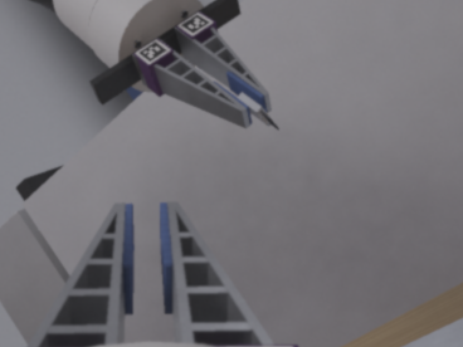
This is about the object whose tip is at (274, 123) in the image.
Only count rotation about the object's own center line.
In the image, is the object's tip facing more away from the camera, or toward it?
Toward
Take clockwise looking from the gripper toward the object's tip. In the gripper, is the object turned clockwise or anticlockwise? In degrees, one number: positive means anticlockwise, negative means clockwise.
-19
